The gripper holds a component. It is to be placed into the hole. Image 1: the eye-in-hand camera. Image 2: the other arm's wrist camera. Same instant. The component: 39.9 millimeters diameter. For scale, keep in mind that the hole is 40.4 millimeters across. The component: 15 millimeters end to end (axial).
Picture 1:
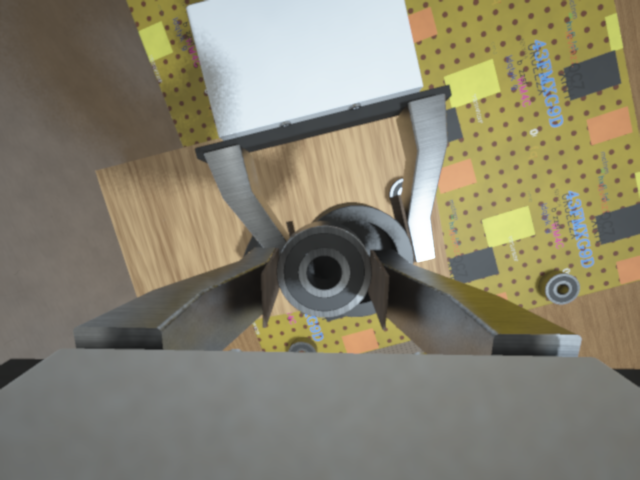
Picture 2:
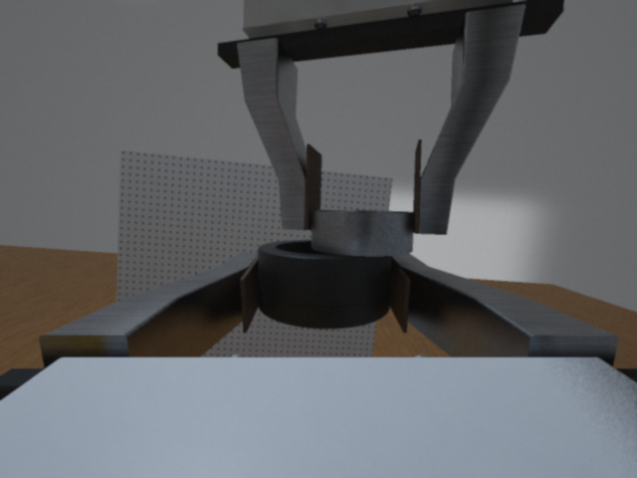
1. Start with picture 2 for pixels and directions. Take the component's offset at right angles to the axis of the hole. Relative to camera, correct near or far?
Far
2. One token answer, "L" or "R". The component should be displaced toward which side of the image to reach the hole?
L
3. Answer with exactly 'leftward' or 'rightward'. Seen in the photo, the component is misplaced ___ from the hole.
rightward
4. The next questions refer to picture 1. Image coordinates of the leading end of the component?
(323, 263)
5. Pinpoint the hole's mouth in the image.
(356, 263)
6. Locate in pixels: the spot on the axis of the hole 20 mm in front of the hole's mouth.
(361, 276)
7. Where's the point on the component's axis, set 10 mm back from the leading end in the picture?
(324, 269)
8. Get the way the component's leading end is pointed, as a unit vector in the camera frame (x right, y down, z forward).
[0.00, -0.16, 0.99]
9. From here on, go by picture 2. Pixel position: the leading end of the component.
(361, 248)
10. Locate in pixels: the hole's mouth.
(324, 246)
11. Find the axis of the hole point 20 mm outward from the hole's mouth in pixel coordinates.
(325, 198)
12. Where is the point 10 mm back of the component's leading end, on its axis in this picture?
(361, 223)
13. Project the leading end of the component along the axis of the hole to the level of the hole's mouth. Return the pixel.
(361, 248)
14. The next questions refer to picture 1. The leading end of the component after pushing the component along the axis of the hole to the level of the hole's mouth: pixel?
(323, 263)
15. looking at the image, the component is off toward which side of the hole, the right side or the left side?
the left side
